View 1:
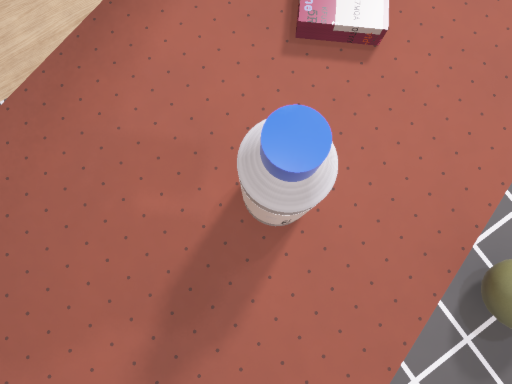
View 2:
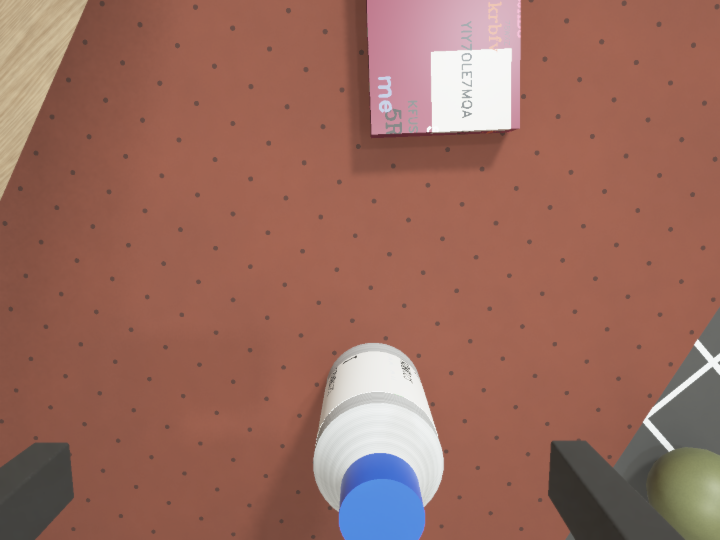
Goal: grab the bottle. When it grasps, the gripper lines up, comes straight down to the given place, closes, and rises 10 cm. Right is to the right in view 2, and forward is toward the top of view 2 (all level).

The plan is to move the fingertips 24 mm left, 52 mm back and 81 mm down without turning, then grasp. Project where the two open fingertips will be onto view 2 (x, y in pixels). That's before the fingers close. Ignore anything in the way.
[135, 486] and [395, 485]

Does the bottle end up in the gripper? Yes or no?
No

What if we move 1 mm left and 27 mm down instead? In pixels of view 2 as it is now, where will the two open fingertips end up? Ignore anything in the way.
[127, 412] and [507, 411]
